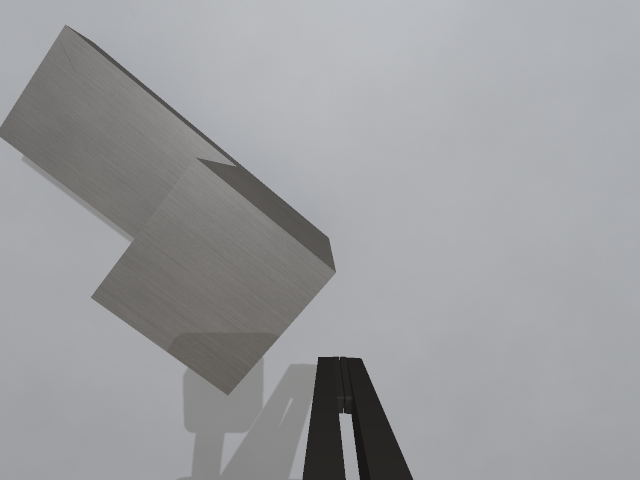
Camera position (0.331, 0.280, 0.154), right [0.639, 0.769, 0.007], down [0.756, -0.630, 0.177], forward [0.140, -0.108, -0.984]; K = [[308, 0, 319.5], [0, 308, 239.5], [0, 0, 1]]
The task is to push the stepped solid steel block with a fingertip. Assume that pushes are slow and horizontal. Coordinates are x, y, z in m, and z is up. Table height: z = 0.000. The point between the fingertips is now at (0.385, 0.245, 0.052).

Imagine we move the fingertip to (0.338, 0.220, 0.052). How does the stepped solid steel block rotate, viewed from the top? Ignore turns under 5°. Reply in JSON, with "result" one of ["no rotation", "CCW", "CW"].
{"result": "CW"}
